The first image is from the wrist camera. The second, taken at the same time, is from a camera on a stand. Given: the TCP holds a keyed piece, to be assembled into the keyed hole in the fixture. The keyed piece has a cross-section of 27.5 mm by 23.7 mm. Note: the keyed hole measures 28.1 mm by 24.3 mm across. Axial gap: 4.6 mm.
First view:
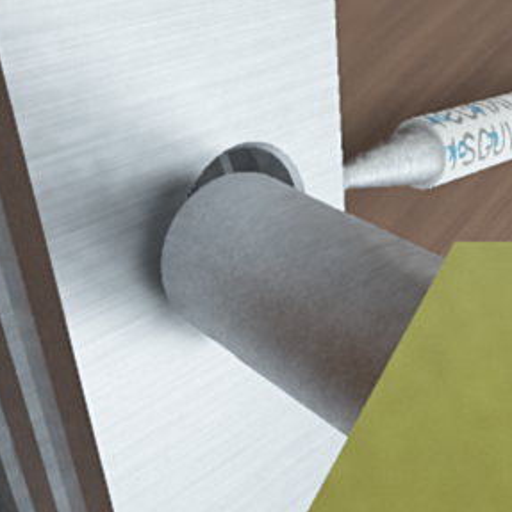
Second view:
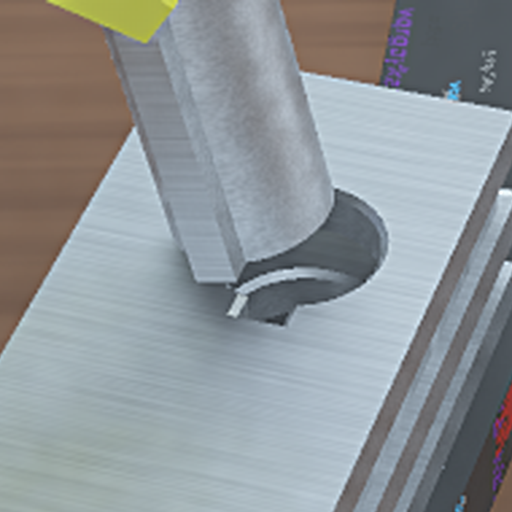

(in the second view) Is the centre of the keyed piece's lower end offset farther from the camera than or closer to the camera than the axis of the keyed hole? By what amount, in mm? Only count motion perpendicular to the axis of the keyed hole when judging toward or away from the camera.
Farther, 2.1 mm
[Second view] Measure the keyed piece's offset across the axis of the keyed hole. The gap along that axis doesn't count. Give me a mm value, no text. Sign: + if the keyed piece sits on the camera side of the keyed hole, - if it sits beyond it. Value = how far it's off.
-2.1
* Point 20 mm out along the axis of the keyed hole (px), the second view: (289, 130)
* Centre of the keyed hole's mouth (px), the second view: (296, 243)
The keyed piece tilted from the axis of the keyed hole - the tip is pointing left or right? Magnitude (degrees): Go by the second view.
Right, 10.8°
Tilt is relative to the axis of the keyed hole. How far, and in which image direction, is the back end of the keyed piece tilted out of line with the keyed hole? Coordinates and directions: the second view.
10.8° to the left
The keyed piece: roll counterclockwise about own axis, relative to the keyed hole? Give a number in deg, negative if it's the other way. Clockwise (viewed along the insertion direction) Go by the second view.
0.7
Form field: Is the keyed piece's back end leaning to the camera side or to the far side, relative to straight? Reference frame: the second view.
The back end leans 5.2° to the far side.
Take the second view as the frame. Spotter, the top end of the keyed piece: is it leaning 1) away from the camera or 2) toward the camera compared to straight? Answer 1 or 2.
1
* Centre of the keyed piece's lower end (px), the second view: (252, 211)
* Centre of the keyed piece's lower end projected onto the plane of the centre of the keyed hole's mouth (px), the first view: (216, 246)
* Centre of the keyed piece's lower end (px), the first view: (238, 255)
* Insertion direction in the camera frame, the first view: [-0.82, -0.34, 0.46]
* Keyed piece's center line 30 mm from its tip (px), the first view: (374, 334)
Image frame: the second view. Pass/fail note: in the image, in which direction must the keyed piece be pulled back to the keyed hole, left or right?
Right
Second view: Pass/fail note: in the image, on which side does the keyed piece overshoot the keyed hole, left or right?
Left
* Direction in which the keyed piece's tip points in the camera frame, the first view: [-0.68, -0.42, 0.60]
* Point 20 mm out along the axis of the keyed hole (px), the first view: (351, 267)
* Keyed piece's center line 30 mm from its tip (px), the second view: (196, 30)
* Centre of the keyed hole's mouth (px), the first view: (247, 230)
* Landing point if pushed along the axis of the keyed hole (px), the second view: (254, 236)
